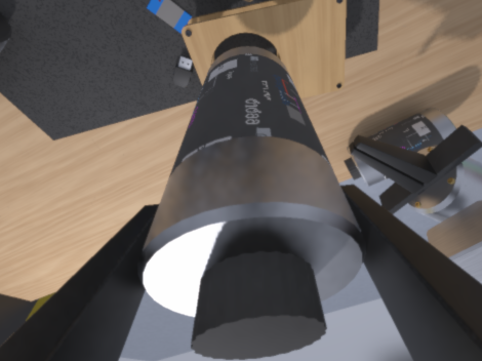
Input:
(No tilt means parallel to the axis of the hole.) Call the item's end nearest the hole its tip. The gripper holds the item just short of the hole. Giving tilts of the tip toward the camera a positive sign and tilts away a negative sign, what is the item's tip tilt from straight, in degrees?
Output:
-2.4°
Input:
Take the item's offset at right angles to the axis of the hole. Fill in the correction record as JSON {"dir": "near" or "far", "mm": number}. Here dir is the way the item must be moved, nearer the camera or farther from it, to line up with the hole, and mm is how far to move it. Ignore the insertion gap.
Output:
{"dir": "far", "mm": 3.9}
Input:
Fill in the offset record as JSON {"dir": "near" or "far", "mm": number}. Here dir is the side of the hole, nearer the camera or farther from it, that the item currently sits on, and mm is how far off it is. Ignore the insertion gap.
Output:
{"dir": "near", "mm": 3.9}
